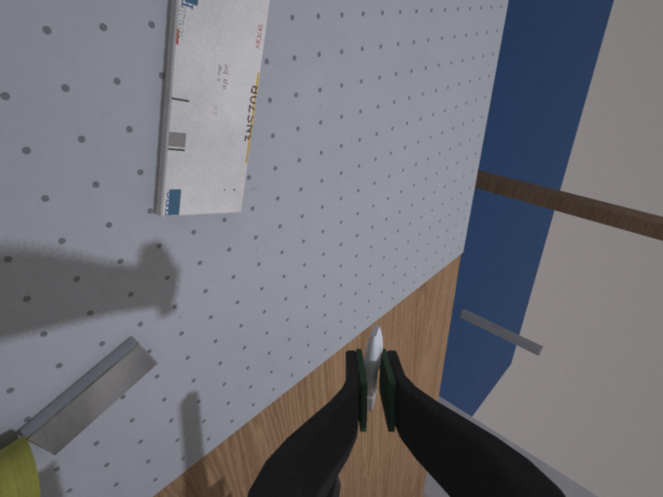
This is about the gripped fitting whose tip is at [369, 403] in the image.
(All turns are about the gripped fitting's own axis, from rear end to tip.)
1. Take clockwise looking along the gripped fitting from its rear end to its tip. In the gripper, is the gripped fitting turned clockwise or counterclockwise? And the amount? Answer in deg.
Clockwise, 18 degrees

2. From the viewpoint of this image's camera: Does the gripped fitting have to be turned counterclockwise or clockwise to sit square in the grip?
Counterclockwise

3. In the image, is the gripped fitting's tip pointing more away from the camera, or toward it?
Away

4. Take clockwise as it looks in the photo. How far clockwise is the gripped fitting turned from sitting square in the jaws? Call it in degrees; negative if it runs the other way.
18

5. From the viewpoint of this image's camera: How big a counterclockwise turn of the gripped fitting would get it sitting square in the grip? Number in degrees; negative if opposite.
18
